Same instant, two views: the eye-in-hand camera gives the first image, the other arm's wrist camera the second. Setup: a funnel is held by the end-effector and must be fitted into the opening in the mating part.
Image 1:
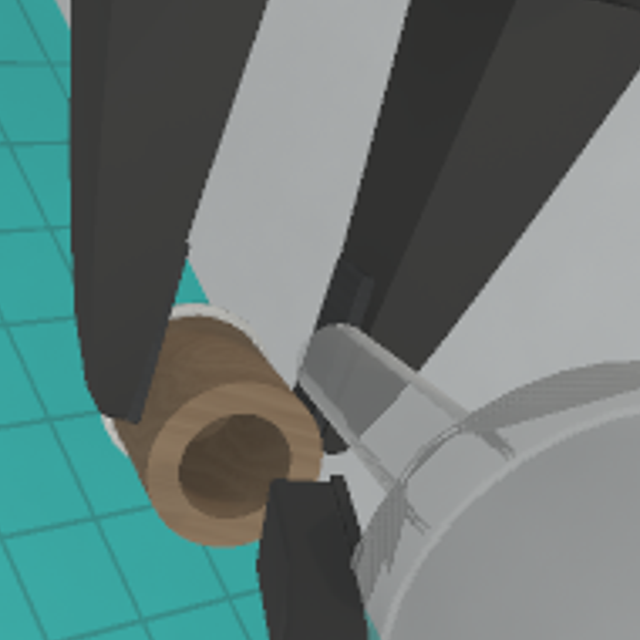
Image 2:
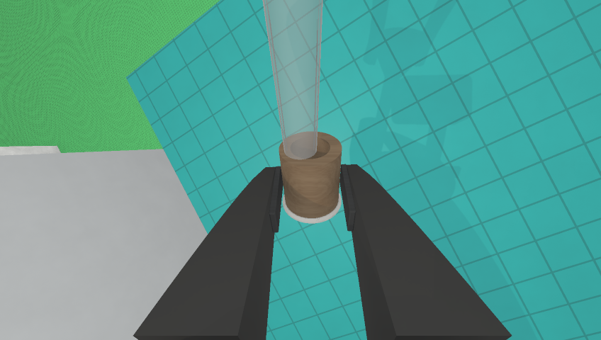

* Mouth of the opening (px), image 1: [234, 467]
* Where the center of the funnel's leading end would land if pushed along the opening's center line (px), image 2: [302, 182]
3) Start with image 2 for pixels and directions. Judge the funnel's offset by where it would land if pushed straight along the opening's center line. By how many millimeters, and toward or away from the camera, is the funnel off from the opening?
23.7 mm toward the camera.
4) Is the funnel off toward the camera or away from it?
toward
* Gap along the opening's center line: 14.9 mm
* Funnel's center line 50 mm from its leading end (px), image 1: [477, 501]
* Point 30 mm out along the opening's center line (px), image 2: [308, 80]
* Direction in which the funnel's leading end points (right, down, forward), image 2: [0.04, 0.75, 0.66]
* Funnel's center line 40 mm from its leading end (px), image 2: [293, 11]
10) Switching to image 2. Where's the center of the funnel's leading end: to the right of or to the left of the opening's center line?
Left
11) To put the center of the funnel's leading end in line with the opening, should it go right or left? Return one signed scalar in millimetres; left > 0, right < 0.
-3.8
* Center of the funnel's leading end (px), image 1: [333, 362]
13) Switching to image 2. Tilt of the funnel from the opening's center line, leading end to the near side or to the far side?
Far side
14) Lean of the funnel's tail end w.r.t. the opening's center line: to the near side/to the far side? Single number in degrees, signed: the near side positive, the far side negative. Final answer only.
2
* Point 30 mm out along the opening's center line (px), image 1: [290, 554]
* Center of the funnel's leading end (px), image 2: [300, 149]
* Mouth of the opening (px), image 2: [310, 147]
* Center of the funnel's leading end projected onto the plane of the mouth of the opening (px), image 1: [302, 328]
